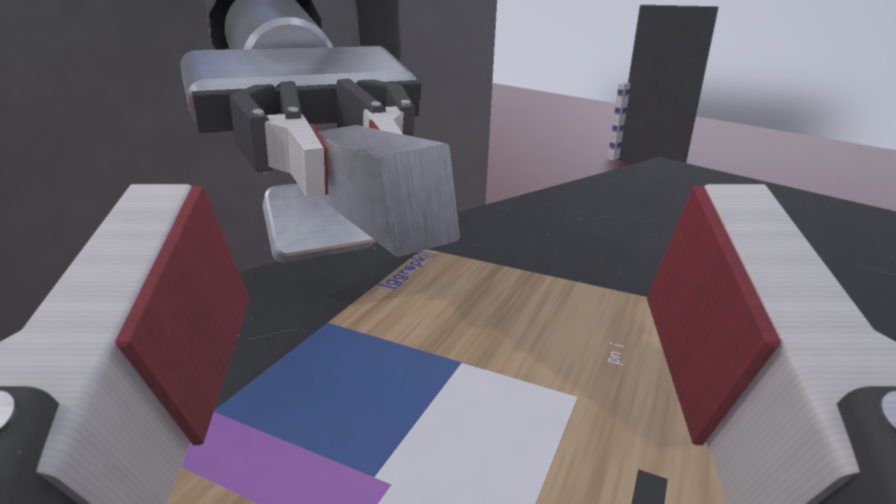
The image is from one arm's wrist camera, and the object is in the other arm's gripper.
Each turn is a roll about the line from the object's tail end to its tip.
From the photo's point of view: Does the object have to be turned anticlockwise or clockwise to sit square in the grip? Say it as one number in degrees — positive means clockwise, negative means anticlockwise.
4.7
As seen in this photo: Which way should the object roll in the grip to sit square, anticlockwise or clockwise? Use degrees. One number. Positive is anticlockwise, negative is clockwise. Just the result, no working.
-4.7
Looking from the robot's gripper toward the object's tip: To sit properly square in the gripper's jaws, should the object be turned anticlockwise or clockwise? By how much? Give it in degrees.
4.7 degrees anticlockwise
